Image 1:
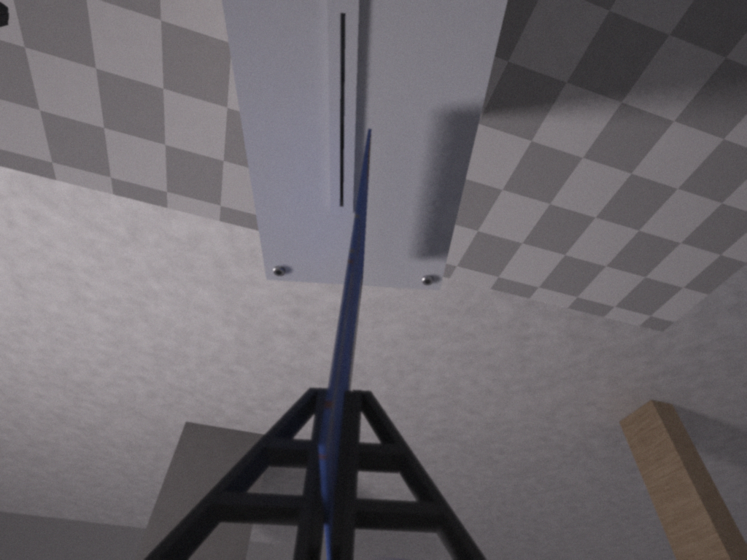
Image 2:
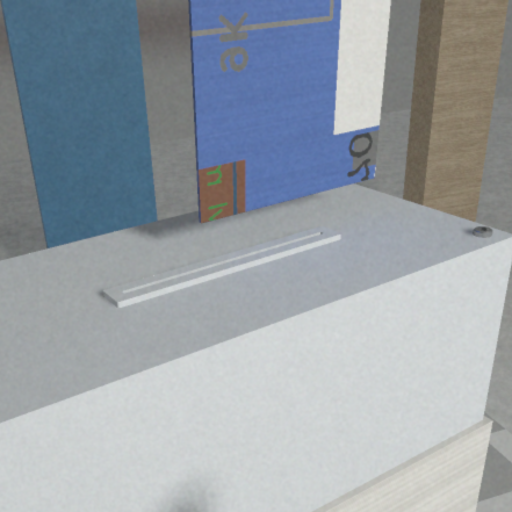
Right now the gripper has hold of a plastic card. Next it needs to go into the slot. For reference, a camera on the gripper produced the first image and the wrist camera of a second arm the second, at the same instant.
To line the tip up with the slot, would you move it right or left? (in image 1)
left
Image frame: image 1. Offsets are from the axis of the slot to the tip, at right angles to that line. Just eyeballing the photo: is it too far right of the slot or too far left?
It's too far right.
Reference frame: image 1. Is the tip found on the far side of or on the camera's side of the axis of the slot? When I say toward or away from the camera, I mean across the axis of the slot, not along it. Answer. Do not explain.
far side
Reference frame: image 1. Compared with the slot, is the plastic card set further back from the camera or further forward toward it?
Further back
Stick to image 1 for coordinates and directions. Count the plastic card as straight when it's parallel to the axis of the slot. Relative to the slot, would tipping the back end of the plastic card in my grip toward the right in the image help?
Yes
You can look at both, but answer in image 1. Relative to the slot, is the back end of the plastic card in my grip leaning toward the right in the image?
No
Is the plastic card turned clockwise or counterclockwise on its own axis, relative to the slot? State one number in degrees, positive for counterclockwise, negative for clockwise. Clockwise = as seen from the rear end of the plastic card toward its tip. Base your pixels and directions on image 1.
0
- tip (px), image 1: (365, 213)
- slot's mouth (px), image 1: (342, 125)
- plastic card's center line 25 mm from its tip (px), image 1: (358, 268)
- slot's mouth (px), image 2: (230, 260)
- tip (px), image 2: (293, 199)
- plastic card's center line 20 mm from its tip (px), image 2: (295, 115)
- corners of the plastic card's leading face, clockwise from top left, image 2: (204, 221), (368, 178), (370, 179), (206, 222)
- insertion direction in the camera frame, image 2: [0.04, 0.86, 0.51]
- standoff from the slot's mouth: 7.2 mm
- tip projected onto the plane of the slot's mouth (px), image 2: (292, 226)
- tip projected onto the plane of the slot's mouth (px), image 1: (366, 200)
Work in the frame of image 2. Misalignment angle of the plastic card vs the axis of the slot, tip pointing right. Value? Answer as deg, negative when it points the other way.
-1
